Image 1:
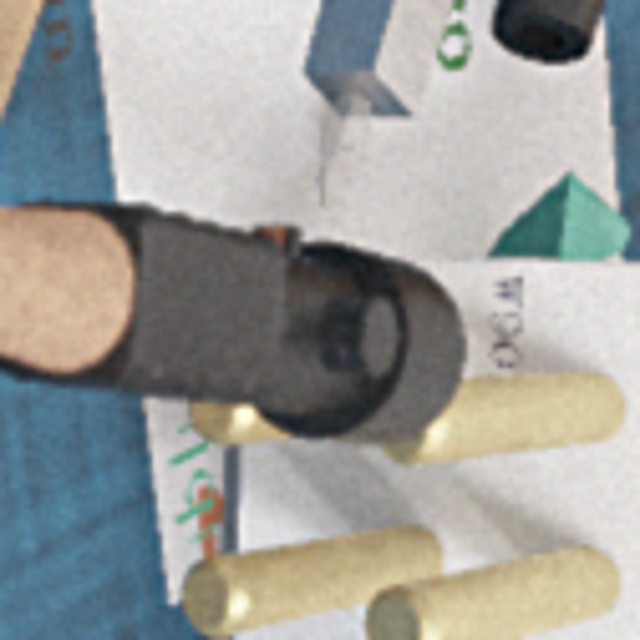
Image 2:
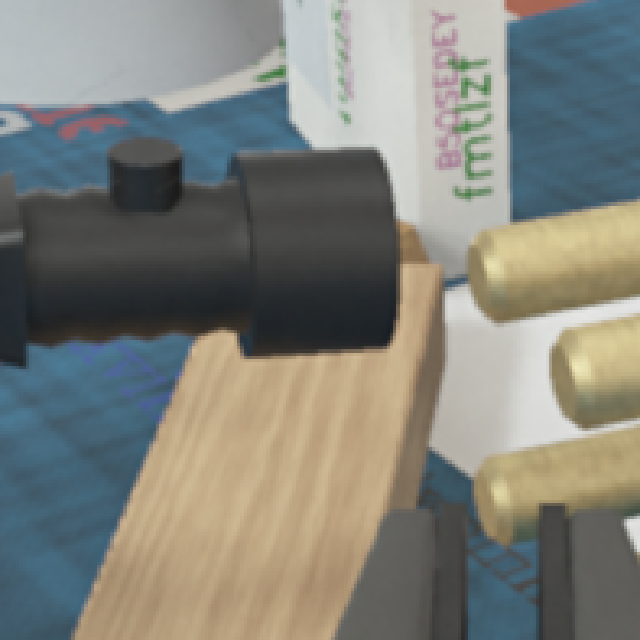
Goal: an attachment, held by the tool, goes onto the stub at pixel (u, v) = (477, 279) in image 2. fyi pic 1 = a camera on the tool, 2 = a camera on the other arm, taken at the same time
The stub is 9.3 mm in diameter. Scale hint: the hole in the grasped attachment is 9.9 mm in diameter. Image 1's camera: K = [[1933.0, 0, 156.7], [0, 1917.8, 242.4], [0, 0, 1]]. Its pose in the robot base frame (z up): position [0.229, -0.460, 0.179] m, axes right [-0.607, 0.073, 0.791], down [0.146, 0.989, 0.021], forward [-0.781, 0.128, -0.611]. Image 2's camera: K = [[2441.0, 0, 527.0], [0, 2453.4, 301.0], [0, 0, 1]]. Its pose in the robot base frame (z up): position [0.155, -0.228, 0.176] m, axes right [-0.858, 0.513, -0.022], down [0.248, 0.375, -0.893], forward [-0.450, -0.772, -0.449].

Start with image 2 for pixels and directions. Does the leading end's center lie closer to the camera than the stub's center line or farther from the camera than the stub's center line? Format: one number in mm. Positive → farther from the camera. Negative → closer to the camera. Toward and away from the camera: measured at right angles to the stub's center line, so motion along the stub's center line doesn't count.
+6.5
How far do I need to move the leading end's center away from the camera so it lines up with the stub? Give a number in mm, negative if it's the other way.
-6.5
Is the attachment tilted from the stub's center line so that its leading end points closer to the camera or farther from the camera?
closer
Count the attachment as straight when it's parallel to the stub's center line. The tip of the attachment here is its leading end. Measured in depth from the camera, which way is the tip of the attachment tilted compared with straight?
Toward the camera
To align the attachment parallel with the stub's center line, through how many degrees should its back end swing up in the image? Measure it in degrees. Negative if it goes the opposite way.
-7
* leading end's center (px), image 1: [379, 351]
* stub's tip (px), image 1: [402, 423]
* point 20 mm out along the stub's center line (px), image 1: [299, 432]
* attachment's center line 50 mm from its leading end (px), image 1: [110, 299]
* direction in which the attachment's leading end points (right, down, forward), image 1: [0.54, 0.13, 0.83]
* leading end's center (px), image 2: [380, 248]
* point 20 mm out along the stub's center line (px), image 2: [277, 316]
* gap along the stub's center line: 7.2 mm
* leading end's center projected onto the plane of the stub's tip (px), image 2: [450, 235]
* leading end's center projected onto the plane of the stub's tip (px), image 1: [414, 350]
